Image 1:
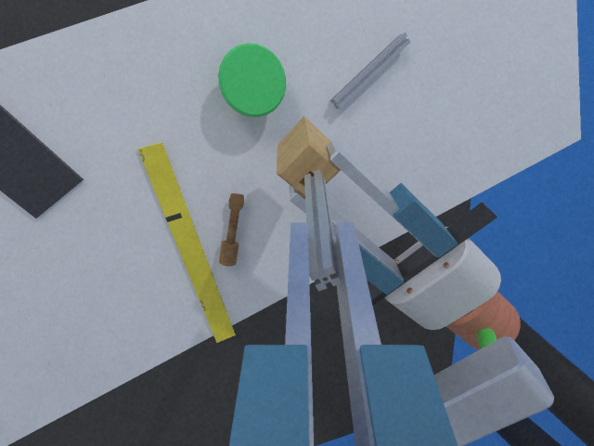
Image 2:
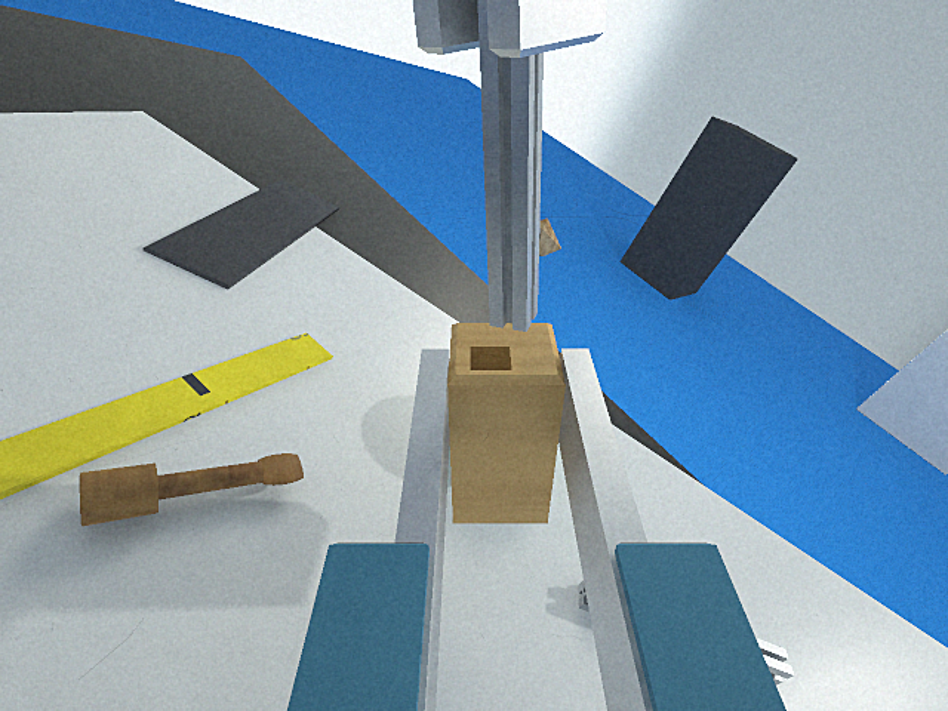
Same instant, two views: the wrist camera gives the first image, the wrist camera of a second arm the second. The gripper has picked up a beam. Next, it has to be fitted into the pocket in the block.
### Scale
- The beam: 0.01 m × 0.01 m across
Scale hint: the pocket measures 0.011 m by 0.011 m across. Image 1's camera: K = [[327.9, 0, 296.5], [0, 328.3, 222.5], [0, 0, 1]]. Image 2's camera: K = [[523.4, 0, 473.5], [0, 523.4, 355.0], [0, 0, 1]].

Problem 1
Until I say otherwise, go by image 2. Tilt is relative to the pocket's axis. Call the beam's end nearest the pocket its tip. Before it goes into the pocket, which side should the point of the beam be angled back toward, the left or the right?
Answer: It should be angled back toward the left.

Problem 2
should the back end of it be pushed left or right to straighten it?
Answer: right

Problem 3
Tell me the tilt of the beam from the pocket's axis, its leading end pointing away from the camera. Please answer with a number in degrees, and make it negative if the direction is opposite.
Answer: 0

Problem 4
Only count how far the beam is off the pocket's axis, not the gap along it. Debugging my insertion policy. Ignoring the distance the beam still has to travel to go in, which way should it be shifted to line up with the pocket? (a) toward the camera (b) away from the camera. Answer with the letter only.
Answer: a

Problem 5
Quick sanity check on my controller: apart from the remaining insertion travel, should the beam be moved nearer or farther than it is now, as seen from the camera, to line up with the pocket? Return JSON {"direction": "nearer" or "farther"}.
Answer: {"direction": "nearer"}

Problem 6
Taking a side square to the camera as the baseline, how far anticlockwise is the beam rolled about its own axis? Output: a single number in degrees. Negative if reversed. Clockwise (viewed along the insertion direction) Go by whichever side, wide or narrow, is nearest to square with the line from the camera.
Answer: -18

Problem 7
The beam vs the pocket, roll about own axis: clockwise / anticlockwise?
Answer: clockwise

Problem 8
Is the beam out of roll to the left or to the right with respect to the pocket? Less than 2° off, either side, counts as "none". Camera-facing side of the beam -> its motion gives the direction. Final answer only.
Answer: left

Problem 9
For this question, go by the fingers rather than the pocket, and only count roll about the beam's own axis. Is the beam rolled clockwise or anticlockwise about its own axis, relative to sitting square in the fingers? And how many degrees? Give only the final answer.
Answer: anticlockwise, 24°
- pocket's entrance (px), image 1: [310, 181]
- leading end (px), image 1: [315, 179]
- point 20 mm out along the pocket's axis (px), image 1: [313, 196]
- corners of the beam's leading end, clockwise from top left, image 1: [304, 175], [319, 169], [325, 182], [311, 188]
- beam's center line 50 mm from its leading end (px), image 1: [319, 225]
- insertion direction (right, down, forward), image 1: [-0.04, -0.53, 0.85]
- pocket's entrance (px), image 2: [490, 357]
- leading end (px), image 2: [514, 319]
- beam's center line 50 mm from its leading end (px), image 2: [512, 115]
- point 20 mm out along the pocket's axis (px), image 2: [491, 292]
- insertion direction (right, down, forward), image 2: [0.00, 0.81, 0.58]
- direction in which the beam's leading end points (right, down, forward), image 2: [0.05, 0.82, 0.58]
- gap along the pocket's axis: 10.3 mm
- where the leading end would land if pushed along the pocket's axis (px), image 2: [512, 351]
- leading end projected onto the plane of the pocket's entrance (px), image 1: [313, 172]

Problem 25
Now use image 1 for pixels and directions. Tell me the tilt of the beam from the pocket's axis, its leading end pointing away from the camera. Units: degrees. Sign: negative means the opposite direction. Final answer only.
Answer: -1

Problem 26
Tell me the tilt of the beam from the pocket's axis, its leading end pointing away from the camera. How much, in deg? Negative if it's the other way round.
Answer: -1

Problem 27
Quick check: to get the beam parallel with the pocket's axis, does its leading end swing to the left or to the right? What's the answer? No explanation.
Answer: left

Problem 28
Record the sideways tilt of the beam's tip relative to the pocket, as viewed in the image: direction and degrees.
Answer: Right, 2°
